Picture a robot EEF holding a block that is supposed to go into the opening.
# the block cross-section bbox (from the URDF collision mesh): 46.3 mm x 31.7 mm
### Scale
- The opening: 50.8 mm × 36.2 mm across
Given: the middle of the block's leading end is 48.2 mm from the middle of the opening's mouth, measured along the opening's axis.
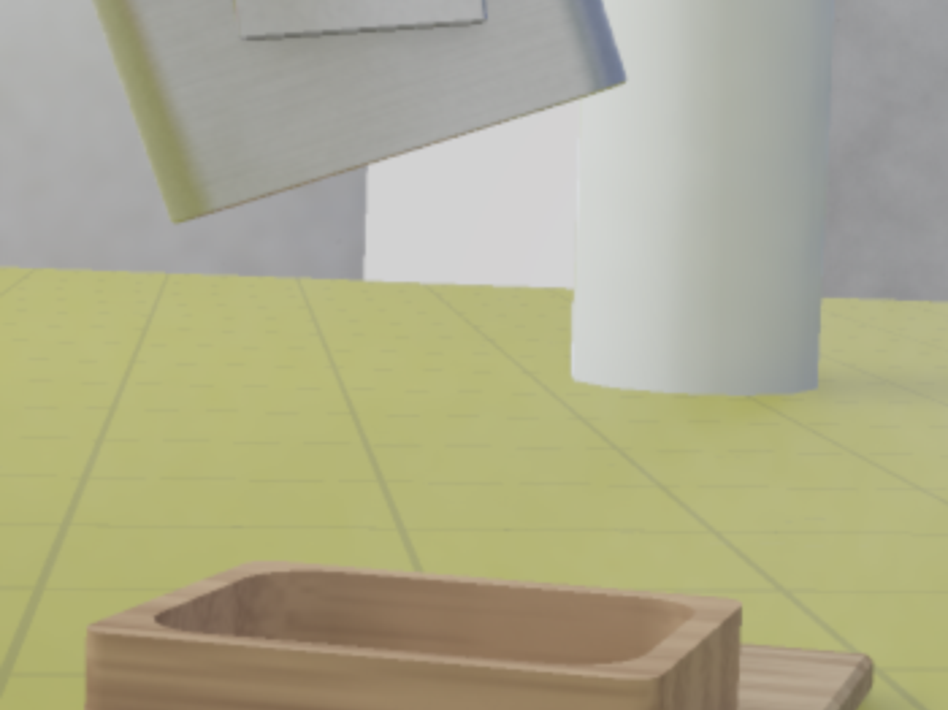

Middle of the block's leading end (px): (403, 148)
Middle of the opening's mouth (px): (434, 613)
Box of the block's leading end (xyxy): [166, 79, 633, 228]
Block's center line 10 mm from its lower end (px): (371, 53)
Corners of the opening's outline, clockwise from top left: (125, 626), (272, 566), (709, 602), (627, 670)
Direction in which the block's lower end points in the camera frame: [0.29, 0.94, 0.19]
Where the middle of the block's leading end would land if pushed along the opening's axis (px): (388, 612)
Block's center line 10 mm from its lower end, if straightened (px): (407, 49)
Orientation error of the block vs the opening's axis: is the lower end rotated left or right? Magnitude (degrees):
Right, 20.4°
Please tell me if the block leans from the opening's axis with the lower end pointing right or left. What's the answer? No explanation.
Right
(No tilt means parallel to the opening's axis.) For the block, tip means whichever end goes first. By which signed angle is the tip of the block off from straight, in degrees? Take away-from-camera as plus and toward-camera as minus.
+1.8°
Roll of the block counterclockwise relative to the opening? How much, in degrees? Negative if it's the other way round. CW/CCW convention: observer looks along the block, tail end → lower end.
+19.4
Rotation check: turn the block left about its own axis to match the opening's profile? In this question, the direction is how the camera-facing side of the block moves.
Yes
